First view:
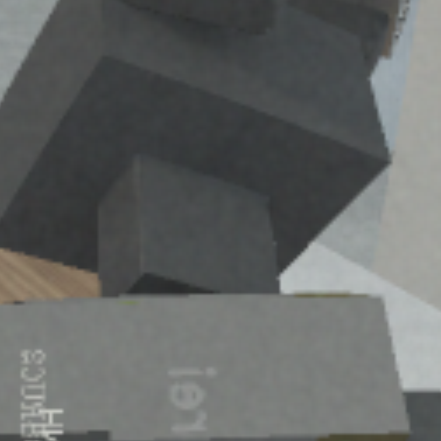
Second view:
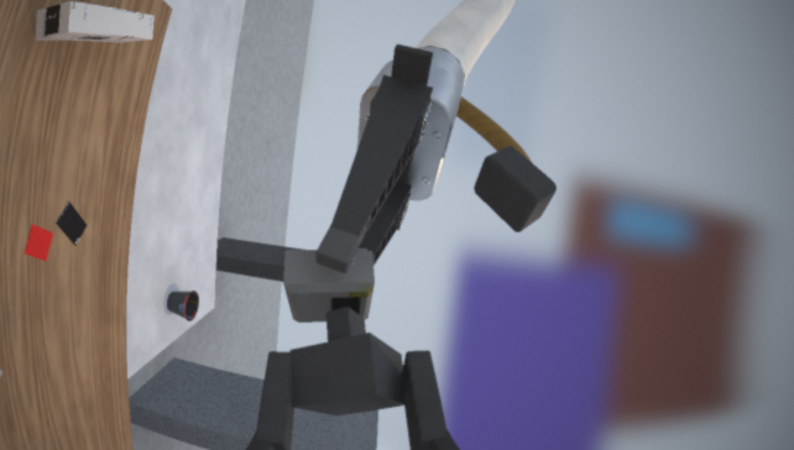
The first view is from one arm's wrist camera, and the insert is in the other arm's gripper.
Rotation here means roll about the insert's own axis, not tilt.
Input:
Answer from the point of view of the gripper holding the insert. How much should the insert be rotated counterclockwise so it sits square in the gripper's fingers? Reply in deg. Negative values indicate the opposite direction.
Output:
-27

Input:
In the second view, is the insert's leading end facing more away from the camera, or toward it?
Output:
Away

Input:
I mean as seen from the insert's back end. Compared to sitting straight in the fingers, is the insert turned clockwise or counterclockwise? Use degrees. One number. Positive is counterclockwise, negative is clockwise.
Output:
27
